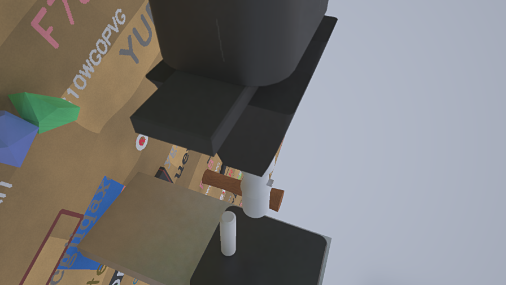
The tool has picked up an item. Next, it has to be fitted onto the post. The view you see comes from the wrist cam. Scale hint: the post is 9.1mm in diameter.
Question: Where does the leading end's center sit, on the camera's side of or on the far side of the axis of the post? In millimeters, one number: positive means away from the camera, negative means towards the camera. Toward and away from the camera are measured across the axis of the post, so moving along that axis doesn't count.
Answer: +7
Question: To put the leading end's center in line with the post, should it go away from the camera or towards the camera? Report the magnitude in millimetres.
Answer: Towards, 7 mm
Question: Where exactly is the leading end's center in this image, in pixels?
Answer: (255, 206)
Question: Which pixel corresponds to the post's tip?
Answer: (227, 216)
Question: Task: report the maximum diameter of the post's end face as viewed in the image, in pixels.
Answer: 12 px
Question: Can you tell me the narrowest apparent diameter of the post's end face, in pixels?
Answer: 11 px
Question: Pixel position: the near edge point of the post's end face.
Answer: (227, 222)
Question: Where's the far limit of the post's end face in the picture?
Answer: (228, 211)
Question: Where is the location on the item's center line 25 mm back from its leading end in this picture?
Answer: (256, 179)
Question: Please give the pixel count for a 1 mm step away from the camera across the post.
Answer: 1.6
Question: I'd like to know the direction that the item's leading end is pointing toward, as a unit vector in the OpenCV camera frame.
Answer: [0.00, 0.69, 0.72]
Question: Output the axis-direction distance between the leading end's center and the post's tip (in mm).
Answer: 1 mm
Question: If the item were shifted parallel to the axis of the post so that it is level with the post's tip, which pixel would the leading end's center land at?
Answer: (255, 207)
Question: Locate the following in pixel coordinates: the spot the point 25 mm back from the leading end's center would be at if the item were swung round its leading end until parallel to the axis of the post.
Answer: (258, 178)
